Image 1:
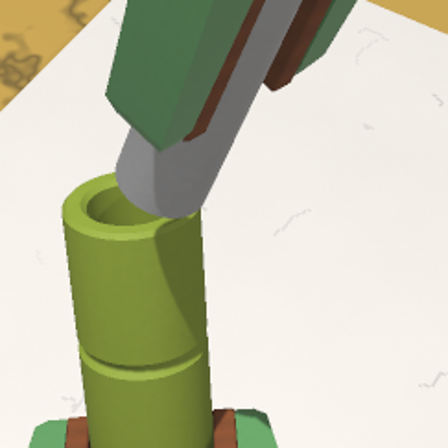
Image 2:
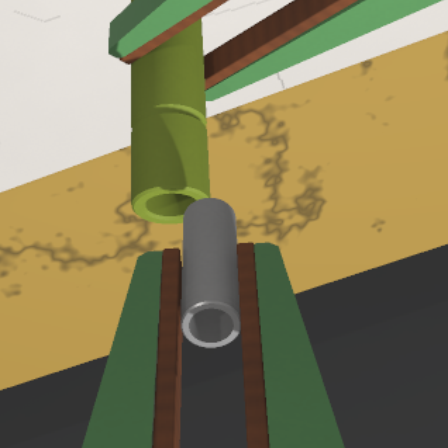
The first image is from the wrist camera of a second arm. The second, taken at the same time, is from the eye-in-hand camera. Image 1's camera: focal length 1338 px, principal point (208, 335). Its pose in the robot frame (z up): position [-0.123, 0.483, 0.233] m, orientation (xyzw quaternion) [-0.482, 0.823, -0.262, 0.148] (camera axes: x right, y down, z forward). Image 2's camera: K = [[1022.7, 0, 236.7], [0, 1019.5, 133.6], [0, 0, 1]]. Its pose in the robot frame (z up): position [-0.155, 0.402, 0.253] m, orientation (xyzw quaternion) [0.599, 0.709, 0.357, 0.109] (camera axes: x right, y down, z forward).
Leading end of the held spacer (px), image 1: (161, 180)
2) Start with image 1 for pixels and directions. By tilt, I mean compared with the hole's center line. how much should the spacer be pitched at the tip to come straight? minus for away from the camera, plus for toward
+20°
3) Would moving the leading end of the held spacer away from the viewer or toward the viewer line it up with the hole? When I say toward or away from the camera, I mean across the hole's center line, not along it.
Away
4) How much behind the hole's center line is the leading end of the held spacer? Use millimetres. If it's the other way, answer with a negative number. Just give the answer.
-11.3
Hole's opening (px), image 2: (171, 207)
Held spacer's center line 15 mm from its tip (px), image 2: (210, 286)
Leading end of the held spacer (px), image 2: (209, 219)
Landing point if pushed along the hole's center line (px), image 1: (167, 266)
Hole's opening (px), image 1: (130, 200)
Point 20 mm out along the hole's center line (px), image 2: (174, 331)
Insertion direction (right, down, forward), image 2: [-0.06, -0.85, 0.53]
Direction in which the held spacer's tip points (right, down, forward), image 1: [-0.32, 0.57, 0.76]
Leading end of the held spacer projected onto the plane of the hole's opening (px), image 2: (207, 172)
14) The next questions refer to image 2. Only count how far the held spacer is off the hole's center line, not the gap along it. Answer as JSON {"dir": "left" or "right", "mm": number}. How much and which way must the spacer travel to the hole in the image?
{"dir": "left", "mm": 5.5}
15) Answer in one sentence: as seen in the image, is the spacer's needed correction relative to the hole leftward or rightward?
Its needed correction is leftward.
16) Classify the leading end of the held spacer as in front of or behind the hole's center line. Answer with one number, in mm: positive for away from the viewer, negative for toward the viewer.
-10.2
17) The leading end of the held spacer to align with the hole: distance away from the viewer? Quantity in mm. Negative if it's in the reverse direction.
10.2
